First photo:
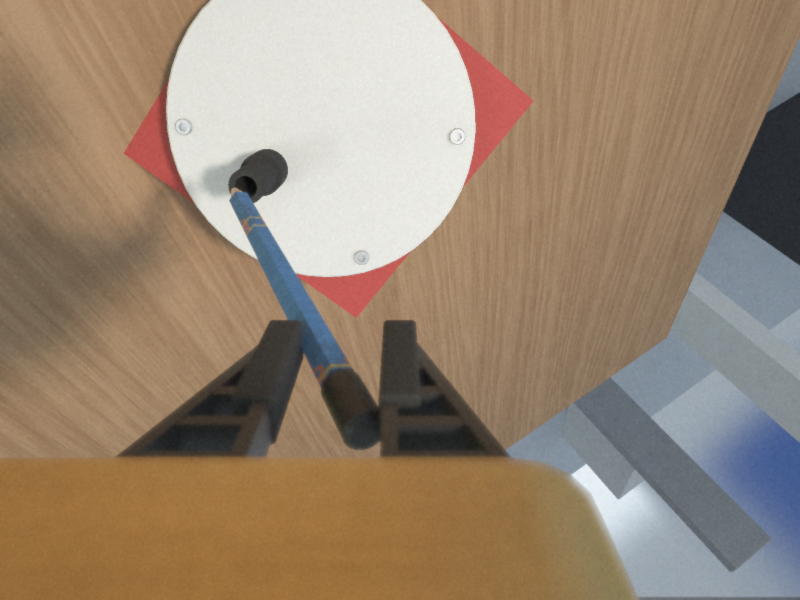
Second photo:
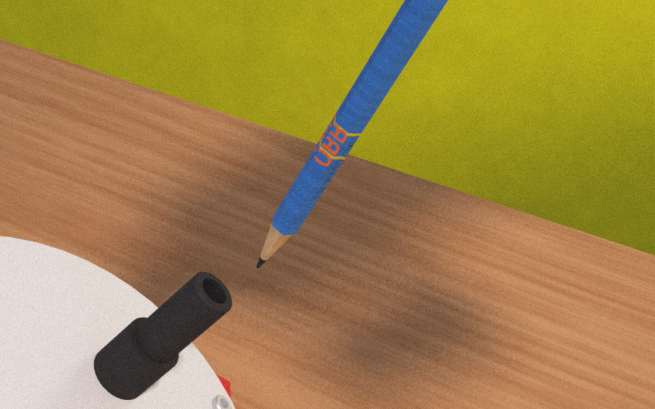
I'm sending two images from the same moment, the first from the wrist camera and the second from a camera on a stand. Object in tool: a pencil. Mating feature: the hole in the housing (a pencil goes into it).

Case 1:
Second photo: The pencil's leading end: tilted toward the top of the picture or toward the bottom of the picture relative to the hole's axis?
Down

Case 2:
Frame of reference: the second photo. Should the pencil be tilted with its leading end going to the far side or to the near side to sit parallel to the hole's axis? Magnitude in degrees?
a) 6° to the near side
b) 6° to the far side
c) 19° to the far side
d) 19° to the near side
d

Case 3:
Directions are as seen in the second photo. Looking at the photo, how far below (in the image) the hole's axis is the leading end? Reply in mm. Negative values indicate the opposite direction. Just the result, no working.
2.7
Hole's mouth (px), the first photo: (245, 187)
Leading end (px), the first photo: (232, 187)
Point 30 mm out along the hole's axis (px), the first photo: (224, 204)
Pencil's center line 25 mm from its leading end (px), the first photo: (244, 208)
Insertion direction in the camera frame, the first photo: [0.00, -0.36, 0.93]
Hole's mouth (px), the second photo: (214, 290)
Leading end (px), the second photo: (257, 267)
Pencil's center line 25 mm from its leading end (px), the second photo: (297, 204)
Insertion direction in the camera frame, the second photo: [-0.71, 0.61, 0.35]
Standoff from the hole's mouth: 14.5 mm
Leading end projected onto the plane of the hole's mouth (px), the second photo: (220, 298)
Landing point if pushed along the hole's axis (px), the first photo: (242, 180)

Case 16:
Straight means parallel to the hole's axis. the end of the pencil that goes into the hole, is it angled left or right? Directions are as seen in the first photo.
left

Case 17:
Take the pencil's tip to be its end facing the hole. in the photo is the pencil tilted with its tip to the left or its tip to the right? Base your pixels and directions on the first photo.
left

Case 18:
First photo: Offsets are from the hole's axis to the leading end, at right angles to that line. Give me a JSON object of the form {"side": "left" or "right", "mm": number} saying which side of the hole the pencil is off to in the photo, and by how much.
{"side": "left", "mm": 0.9}

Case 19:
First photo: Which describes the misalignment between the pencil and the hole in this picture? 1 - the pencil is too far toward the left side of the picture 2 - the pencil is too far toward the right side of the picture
1
